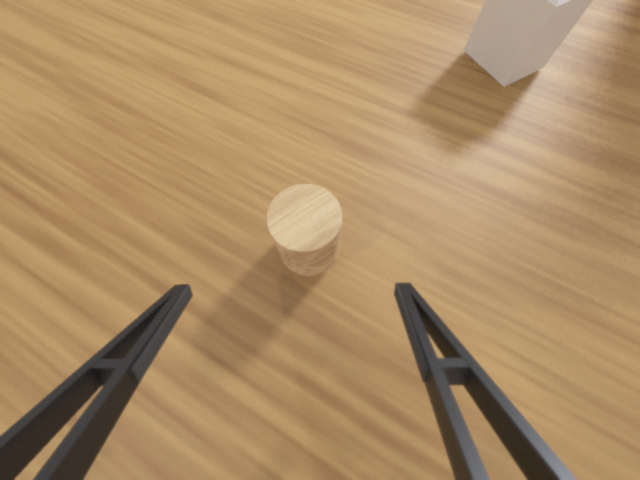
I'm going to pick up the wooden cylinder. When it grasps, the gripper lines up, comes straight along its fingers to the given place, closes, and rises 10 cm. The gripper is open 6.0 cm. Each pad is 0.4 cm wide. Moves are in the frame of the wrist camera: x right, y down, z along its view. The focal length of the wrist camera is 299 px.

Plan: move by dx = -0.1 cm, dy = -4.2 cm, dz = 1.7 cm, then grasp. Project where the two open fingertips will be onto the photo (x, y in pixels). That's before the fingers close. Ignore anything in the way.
(208, 162) and (378, 159)

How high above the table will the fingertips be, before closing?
4.0 cm

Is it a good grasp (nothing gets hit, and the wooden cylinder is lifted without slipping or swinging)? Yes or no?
No

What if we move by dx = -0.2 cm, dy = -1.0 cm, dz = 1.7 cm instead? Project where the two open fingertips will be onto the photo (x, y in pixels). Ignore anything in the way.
(206, 252) and (376, 251)

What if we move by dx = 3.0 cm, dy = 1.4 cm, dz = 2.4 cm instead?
(297, 315) and (457, 314)

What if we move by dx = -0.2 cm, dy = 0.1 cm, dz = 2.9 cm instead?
(219, 280) and (371, 279)
